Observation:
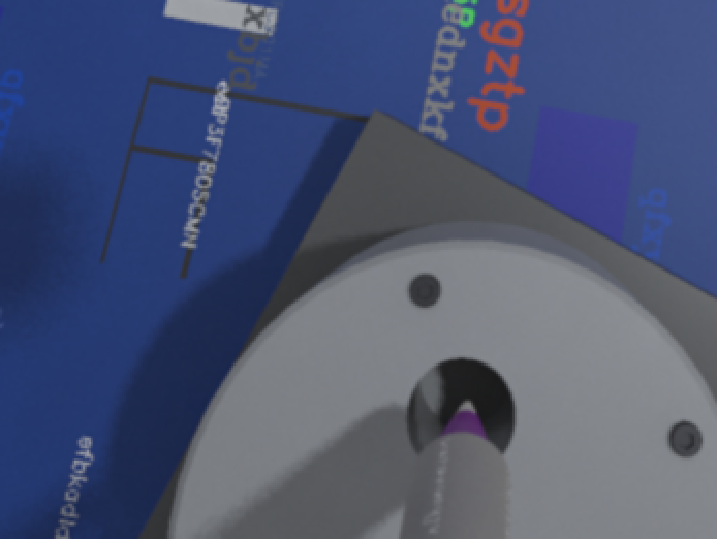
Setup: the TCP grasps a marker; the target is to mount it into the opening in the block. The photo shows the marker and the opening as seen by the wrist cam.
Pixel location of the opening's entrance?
[461, 417]
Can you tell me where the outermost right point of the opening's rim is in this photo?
[515, 416]
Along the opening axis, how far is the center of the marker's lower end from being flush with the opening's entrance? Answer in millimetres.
Unclear from nearly end-on: about 0 to 19 mm. A side view would settle it.
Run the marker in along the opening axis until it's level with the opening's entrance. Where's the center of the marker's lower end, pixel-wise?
[467, 400]
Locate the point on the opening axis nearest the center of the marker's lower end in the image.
[460, 422]
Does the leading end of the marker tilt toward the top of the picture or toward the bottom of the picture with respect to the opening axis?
Up
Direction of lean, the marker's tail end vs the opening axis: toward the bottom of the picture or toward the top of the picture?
Down
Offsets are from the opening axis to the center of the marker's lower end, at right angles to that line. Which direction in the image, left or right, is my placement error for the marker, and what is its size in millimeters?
Right, 1.1 mm
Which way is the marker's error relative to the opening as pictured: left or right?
Right
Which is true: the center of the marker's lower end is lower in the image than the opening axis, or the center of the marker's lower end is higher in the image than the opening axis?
Higher
